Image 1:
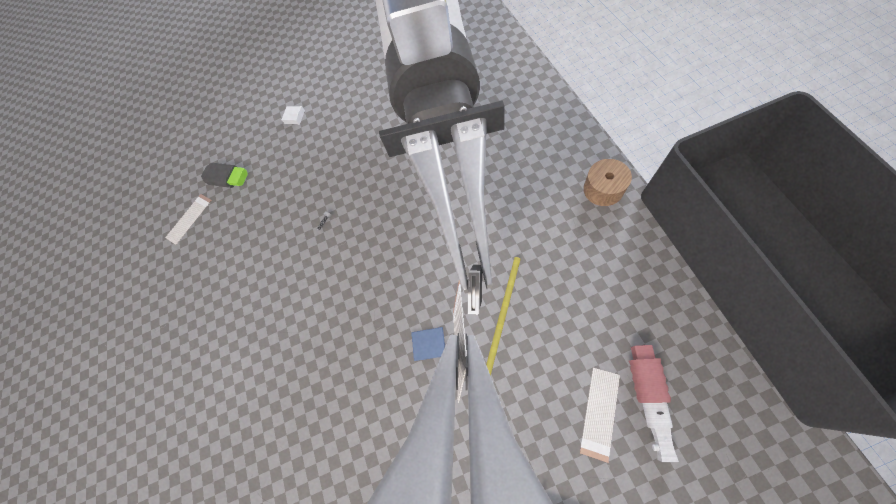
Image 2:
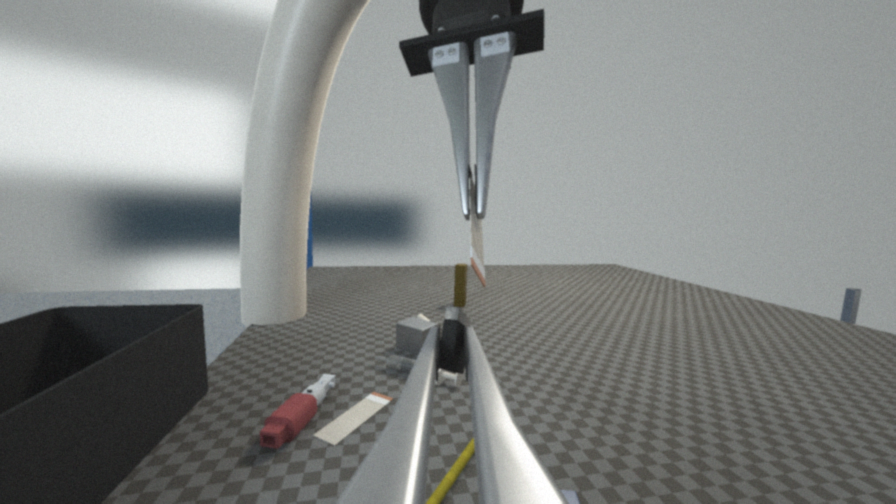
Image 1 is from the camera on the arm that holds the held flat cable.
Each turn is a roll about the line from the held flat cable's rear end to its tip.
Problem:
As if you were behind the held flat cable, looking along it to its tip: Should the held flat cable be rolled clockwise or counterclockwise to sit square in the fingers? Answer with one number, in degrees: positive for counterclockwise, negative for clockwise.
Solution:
9
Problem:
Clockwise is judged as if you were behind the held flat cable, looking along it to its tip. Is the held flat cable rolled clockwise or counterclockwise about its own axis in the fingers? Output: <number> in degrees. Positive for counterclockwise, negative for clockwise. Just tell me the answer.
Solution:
-9
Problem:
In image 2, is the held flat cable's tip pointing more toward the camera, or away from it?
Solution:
toward
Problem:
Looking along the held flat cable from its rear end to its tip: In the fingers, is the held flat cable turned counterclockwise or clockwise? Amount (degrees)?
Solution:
9° clockwise
